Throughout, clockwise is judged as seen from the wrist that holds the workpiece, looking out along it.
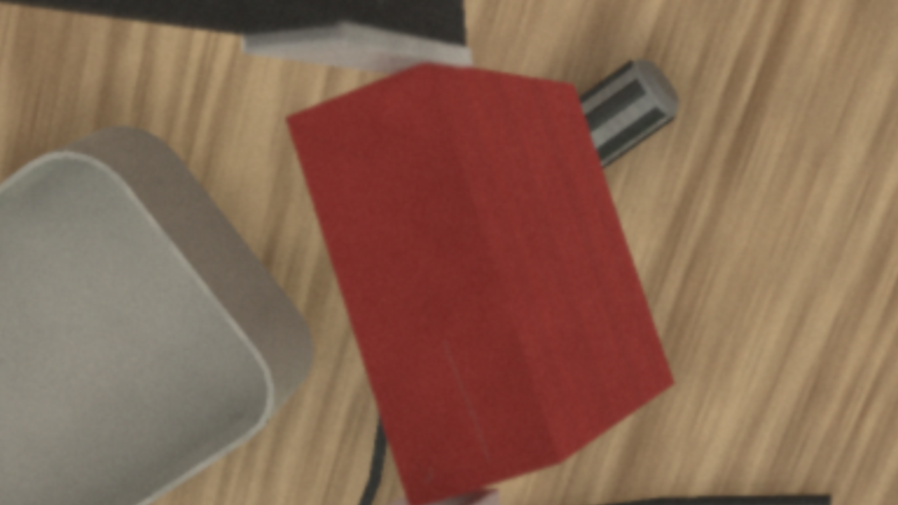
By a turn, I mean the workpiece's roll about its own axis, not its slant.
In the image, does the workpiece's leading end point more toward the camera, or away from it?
Away
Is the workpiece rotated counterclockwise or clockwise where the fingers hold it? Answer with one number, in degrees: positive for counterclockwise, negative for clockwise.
+15
